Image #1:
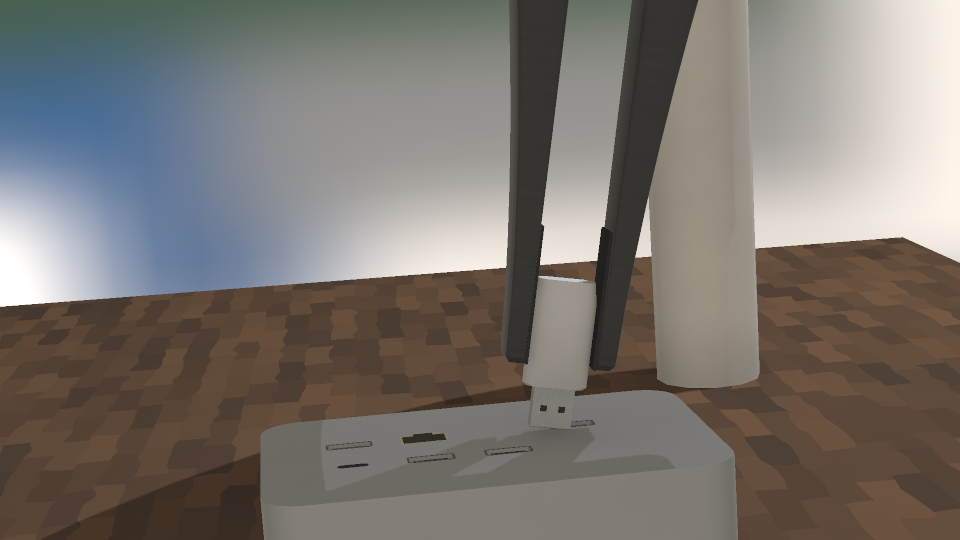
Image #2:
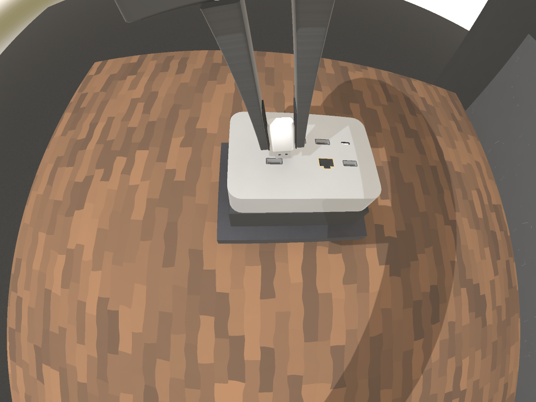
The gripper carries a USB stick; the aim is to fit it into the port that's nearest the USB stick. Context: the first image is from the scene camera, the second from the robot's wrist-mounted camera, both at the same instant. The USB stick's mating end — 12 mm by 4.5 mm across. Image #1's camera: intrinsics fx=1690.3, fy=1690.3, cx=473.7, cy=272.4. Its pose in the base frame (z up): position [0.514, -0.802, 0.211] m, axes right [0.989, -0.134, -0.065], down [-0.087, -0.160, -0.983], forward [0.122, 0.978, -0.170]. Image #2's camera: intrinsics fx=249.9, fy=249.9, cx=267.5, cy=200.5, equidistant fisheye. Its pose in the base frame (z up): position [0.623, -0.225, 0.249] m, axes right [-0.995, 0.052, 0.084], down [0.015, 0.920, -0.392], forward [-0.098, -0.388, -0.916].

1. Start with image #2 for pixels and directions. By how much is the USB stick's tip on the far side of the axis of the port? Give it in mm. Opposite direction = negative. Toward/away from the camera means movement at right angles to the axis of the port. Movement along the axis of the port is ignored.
6
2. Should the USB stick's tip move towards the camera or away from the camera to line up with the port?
towards
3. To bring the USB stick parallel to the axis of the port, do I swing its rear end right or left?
right
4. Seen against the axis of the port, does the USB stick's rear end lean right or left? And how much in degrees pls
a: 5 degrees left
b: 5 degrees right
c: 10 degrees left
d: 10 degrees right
c
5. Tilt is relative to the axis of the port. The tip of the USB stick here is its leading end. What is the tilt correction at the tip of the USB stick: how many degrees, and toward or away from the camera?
3° toward the camera
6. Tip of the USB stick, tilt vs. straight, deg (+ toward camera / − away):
-3°
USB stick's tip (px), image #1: [549, 426]
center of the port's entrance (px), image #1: [571, 424]
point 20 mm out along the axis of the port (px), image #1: [567, 357]
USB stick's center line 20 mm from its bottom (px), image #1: [557, 358]
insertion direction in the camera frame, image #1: [0.07, 0.98, 0.17]
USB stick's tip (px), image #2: [283, 155]
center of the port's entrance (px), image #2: [274, 161]
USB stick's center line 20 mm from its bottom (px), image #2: [282, 141]
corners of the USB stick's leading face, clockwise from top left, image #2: [275, 154], [290, 153], [290, 157], [275, 158]
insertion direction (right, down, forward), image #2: [-0.08, 0.39, 0.92]
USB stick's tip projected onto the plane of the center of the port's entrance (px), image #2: [283, 156]
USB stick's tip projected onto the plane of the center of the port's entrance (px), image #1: [549, 430]
